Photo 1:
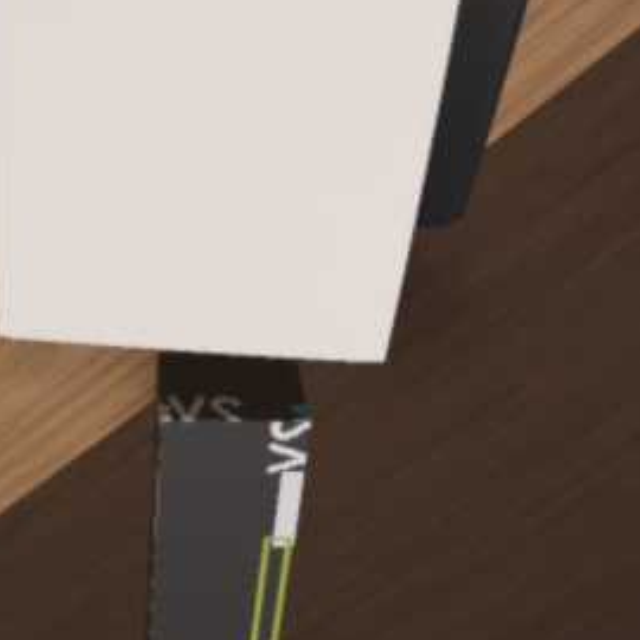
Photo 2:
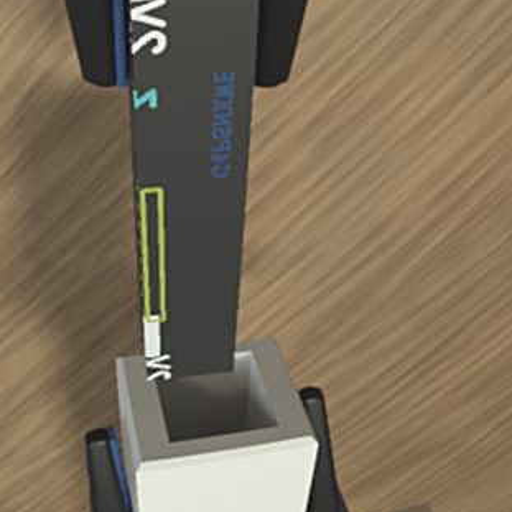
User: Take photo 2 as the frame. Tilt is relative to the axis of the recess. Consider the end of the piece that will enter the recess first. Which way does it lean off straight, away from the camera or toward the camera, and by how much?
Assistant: Away from the camera, 7°

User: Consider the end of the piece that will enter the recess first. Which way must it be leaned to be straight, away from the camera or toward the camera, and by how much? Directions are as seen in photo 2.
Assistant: Toward the camera, 7°

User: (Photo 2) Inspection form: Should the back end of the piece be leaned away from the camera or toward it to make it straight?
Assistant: The back end should be leaned 7° away from the camera.

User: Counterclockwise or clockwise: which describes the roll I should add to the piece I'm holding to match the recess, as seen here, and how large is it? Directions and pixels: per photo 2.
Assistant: Counterclockwise, 3°.

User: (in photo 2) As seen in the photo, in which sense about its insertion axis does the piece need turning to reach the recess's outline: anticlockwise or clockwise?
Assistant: anticlockwise

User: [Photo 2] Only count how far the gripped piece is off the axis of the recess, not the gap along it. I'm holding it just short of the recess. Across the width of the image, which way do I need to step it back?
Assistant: To the right.

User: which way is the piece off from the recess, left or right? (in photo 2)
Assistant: left

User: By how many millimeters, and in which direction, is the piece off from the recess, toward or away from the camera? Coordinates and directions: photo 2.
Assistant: 0.9 mm toward the camera

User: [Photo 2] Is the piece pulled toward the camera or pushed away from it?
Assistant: pulled

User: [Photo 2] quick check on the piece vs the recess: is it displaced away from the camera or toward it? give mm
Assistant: toward the camera, 0.9 mm

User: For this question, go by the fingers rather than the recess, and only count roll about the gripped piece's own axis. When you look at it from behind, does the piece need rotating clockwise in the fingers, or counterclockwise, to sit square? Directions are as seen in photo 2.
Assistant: clockwise
